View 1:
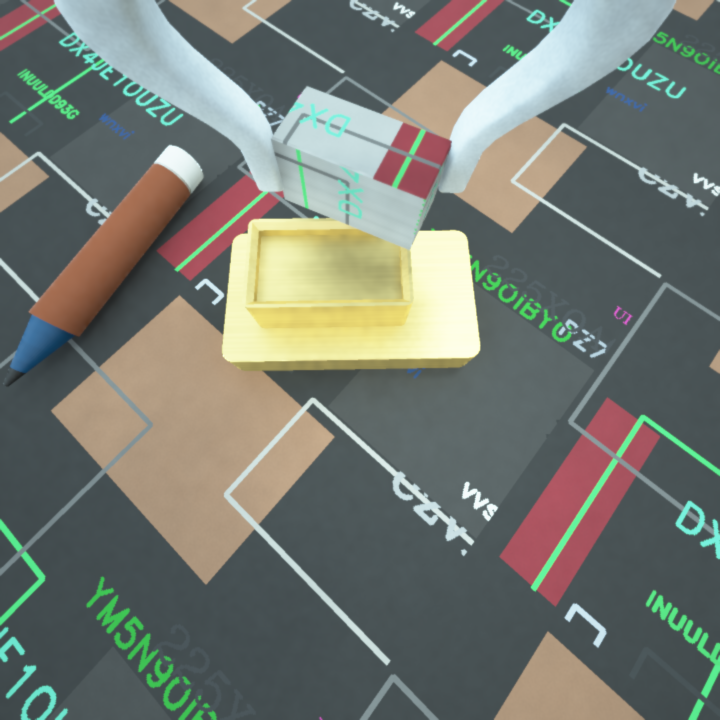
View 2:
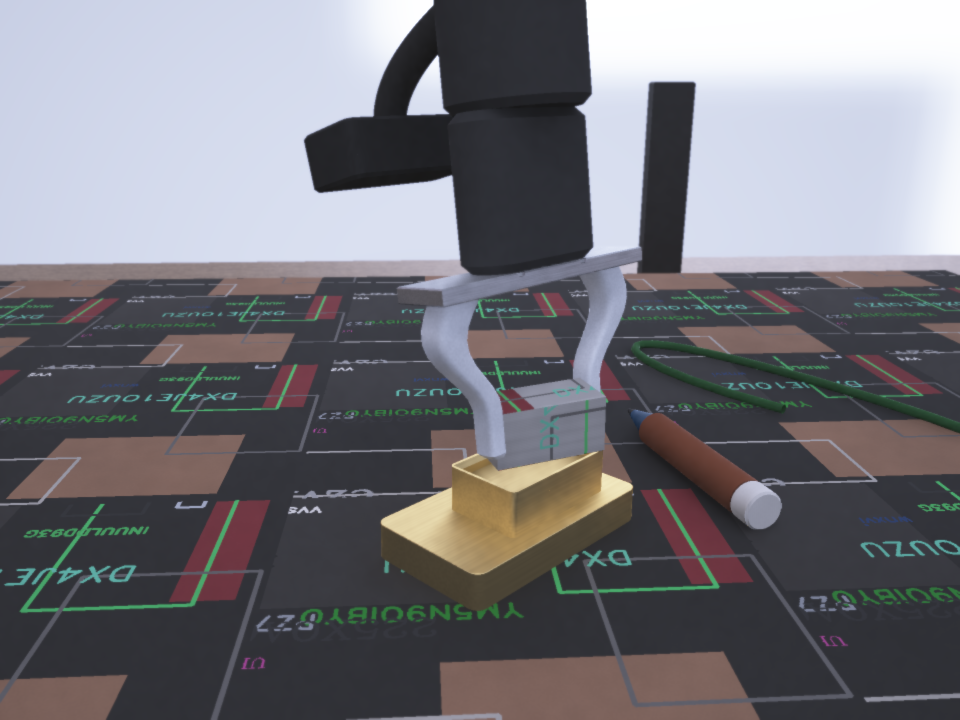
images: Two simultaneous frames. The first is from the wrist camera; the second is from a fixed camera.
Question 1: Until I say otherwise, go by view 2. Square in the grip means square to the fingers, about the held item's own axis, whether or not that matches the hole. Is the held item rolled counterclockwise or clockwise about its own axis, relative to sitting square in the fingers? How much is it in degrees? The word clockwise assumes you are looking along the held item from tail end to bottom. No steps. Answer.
clockwise, 23.7 deg
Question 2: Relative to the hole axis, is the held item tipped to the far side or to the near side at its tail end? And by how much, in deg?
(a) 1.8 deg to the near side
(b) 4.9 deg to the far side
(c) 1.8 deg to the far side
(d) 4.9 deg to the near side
a
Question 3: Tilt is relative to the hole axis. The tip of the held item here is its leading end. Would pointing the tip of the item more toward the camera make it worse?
No
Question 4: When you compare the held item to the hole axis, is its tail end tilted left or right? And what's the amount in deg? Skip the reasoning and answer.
left, 1.2 deg
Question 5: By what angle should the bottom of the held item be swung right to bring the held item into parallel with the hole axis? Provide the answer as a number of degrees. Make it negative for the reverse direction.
-1.2
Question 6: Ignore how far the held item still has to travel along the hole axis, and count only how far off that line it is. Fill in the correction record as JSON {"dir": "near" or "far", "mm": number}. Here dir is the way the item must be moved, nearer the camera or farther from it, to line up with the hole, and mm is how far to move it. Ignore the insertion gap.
{"dir": "far", "mm": 18}
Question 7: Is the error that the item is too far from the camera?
No
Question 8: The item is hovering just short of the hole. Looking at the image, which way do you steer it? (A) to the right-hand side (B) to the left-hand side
B
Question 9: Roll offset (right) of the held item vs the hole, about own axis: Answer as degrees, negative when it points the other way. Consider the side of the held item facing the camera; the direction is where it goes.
-25.2
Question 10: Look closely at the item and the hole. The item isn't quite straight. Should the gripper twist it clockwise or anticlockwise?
anticlockwise
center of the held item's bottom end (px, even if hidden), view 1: [359, 200]
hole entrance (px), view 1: [328, 260]
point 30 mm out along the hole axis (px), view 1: [318, 199]
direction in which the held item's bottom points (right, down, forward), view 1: [-0.04, 0.28, 0.96]
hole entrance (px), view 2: [529, 456]
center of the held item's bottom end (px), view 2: [540, 449]
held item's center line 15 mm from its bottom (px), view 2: [540, 414]
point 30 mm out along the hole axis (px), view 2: [530, 388]
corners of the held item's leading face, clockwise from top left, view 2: [479, 448], [578, 430], [602, 450], [498, 470]
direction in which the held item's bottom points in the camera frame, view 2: [0.02, 0.94, 0.33]
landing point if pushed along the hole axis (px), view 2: [539, 476]
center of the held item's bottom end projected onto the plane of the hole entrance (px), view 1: [359, 223]
